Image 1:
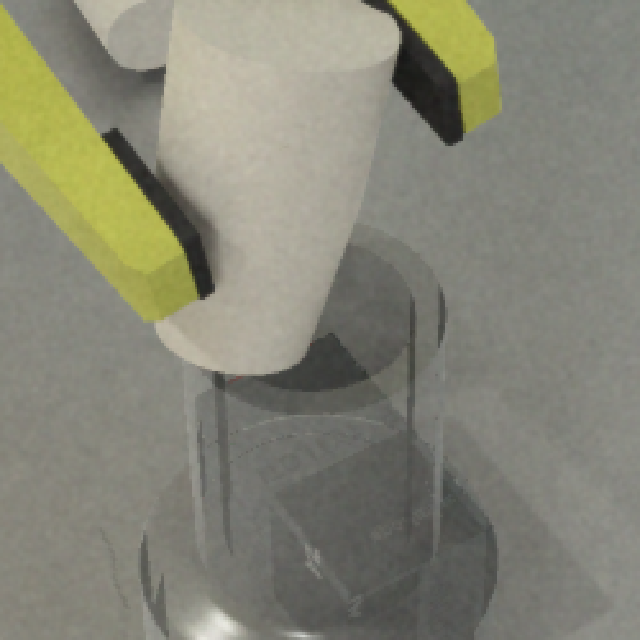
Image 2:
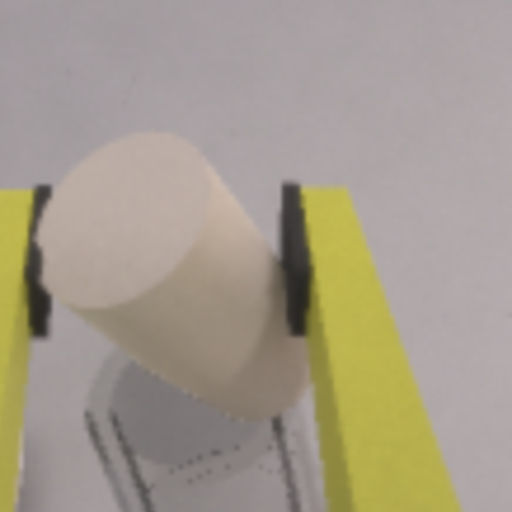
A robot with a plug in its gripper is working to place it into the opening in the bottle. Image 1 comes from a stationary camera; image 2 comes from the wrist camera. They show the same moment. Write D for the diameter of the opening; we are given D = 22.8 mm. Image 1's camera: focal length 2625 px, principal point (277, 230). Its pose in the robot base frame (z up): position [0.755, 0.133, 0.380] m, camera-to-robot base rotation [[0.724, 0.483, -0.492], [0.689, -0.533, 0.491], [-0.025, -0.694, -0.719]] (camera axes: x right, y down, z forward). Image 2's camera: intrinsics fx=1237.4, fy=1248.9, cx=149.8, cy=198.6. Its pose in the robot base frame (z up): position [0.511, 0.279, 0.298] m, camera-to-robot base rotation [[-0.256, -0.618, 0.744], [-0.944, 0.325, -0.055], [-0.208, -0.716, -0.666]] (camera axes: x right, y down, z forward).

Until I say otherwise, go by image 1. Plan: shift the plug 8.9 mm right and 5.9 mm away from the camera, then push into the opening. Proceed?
Not yet. Swing the plug's rear end 11 degrees left and 16 degrees toward the camera, pivoting on its leading end. Then make that move, and guide it straight in.
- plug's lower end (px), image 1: (231, 332)
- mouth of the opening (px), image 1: (312, 313)
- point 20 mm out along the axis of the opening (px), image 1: (309, 185)
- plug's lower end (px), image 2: (262, 363)
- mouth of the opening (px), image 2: (190, 395)
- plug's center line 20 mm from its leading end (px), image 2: (192, 291)
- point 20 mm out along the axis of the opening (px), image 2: (160, 298)
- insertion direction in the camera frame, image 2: [0.21, 0.72, 0.67]
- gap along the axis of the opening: 3.9 mm
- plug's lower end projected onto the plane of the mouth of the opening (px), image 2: (266, 381)
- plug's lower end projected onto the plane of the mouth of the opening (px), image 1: (233, 356)
